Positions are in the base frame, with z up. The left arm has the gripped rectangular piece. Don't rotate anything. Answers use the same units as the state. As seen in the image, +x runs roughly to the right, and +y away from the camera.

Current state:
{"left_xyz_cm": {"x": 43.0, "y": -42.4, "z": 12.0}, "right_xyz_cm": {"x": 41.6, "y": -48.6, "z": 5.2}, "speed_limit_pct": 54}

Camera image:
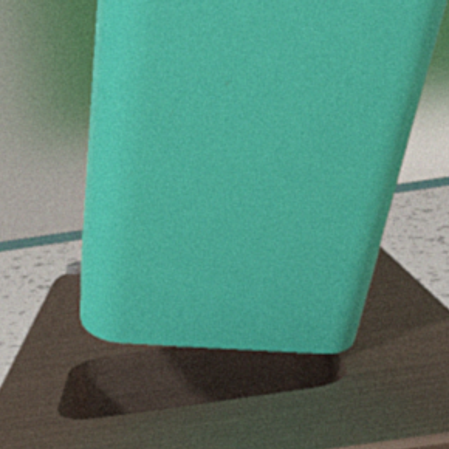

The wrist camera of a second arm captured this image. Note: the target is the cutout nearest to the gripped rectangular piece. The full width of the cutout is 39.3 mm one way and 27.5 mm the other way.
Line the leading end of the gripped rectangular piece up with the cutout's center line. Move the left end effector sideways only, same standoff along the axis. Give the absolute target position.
{"x": 42.6, "y": -43.0, "z": 12.0}
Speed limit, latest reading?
54%
